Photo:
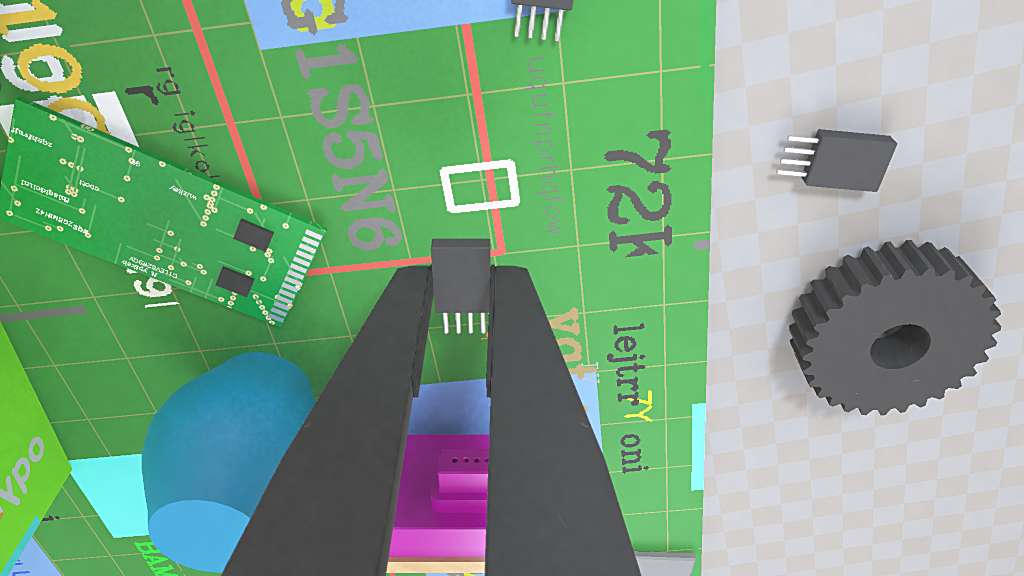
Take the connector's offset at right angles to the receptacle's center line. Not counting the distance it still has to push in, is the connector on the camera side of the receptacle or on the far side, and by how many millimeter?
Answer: On the far side, 2.0 mm.
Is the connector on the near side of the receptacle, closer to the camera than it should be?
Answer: No
